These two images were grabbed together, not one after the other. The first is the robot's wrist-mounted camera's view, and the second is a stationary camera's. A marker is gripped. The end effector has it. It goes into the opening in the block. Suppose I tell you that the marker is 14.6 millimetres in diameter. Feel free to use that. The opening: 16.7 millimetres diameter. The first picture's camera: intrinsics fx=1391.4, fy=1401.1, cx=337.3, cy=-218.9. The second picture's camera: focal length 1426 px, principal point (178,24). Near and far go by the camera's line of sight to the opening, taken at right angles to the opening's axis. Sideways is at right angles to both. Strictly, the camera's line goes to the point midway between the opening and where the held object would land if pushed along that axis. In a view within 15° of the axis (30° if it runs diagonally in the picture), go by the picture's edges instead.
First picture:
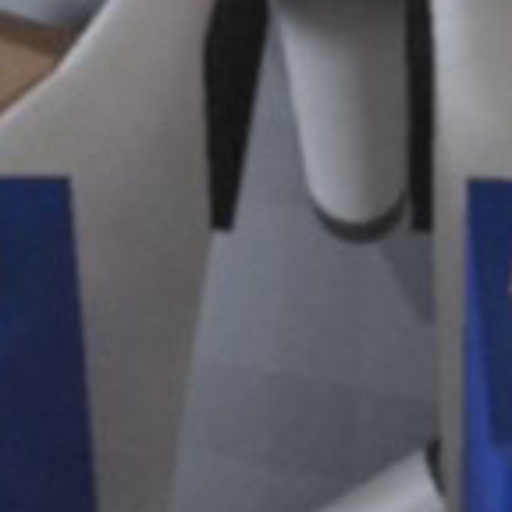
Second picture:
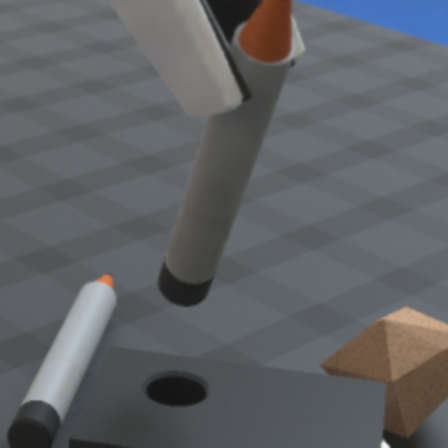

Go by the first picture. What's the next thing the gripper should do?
Swing the marker's back end 17° toward the bottom of the picture and 24° to the far side, pivoting on its leading end. Shift the marker 2 mm toward the top of the picture and 7 mm to the near side. Then guide it straight in.
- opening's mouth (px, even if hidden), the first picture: (440,151)
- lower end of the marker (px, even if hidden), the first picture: (359,198)
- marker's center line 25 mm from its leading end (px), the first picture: (354,140)
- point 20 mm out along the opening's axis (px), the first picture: (408,163)
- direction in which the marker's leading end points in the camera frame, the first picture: [0.04, 0.56, 0.82]
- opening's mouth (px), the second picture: (176,388)
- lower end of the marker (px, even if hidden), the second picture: (182,286)
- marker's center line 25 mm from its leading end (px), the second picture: (200,232)
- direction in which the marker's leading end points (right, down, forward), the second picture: [-0.19, 0.70, 0.69]
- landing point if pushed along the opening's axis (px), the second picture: (177,374)
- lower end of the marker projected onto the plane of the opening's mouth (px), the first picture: (407,178)
